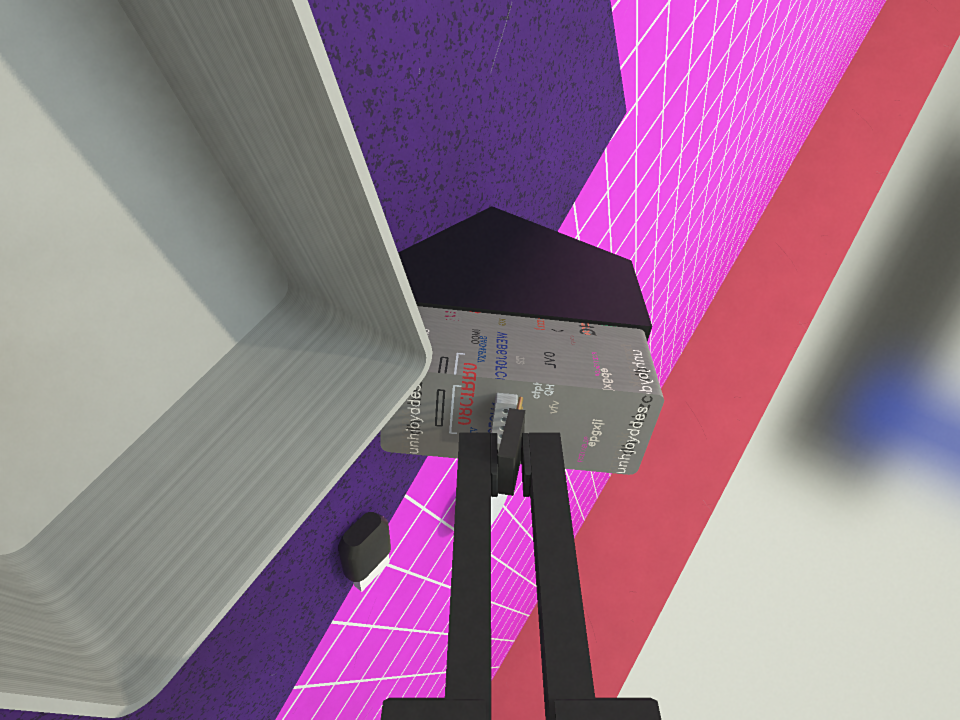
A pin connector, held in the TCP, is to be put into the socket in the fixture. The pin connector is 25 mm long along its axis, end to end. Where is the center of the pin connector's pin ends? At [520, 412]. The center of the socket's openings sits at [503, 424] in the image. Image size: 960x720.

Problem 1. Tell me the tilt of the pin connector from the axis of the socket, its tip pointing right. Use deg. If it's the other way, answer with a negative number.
9
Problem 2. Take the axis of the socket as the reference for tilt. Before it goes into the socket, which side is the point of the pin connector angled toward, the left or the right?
It's angled toward the right.
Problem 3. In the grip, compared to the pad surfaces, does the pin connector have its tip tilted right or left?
Right
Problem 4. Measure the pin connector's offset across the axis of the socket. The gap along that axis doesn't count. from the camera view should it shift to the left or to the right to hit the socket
to the left
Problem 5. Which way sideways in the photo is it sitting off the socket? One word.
right
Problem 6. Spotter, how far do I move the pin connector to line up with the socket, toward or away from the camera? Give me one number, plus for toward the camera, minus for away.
-5.3 mm
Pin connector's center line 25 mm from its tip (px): [505, 476]
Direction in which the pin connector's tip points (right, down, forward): [0.19, -0.61, 0.77]
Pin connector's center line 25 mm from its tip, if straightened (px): [520, 478]
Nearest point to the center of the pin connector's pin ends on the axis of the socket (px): [503, 424]
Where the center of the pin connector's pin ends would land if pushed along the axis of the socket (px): [520, 411]
